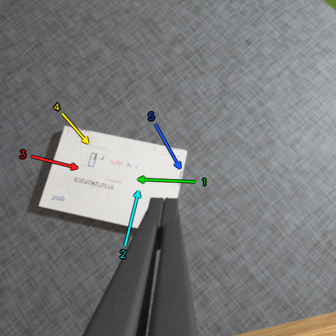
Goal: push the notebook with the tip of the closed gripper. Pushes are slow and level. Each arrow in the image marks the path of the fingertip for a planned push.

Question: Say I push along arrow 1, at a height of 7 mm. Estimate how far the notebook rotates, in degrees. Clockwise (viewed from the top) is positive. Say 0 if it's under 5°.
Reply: 0
